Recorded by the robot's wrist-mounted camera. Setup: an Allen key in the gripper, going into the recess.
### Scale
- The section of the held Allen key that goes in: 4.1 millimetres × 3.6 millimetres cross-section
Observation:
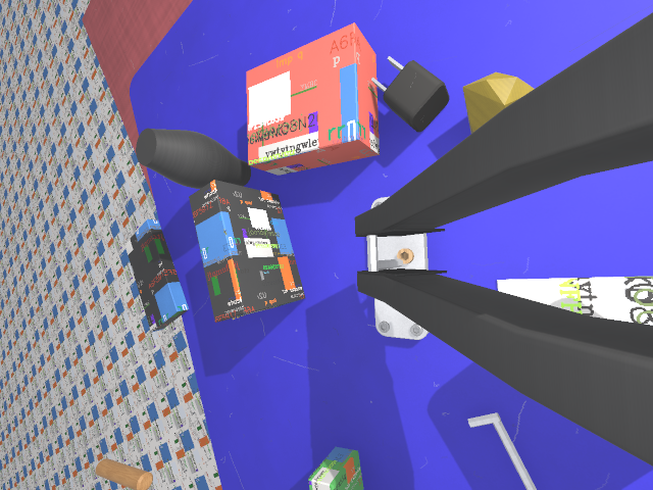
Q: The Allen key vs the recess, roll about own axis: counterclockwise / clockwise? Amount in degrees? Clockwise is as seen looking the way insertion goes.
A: Hard to tell from this view: somewhere between 4 degrees clockwise and 27 degrees counterclockwise. I'd look again from closer, or from another side.
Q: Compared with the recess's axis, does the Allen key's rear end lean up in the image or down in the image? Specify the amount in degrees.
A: 0 degrees
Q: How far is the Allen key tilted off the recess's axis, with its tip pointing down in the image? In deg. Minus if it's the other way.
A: 0
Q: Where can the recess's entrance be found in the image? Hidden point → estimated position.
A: (404, 256)
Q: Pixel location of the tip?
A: (399, 262)
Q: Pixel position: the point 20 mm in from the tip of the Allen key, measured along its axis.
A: (386, 264)
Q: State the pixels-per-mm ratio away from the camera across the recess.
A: 1.9
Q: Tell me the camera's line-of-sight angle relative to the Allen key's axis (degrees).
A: 17 degrees
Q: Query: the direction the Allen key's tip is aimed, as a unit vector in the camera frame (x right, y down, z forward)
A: [0.51, 0.01, 0.86]
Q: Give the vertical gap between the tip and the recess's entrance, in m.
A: 0.0102 m
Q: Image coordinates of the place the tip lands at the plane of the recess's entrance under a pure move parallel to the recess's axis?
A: (405, 262)
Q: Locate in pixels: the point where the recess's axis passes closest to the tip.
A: (398, 256)
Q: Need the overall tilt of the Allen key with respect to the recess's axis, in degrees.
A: 0 degrees
